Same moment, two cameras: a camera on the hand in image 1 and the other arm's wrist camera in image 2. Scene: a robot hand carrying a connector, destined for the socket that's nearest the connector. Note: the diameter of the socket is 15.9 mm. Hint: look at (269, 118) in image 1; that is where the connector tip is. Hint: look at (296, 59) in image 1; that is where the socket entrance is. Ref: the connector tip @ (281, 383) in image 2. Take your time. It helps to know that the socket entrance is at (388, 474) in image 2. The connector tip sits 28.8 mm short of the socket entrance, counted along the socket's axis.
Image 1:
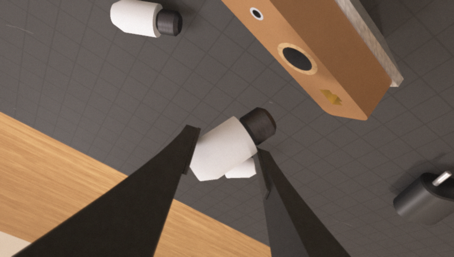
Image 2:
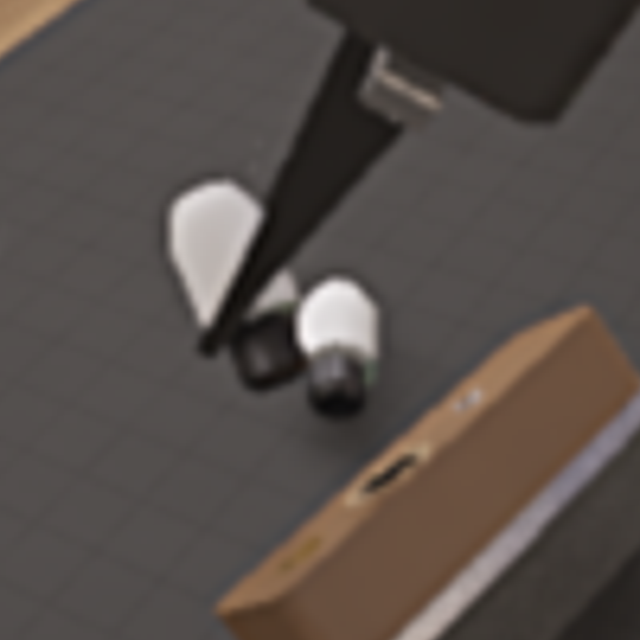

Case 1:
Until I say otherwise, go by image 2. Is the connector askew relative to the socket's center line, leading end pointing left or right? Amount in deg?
12 degrees left
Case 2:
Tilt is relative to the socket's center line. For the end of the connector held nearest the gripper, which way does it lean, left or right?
right
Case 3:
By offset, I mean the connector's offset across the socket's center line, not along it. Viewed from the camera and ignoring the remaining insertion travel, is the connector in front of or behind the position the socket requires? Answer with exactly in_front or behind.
in_front
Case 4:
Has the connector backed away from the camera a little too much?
No
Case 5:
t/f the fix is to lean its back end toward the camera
true
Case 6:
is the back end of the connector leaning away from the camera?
yes
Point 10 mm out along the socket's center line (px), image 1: (284, 76)
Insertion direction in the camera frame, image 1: [0.60, -0.79, 0.10]
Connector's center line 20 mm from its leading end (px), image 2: (243, 294)
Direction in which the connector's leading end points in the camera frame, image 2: [0.40, 0.90, -0.16]
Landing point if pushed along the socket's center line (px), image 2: (361, 496)
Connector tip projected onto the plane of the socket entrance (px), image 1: (304, 70)
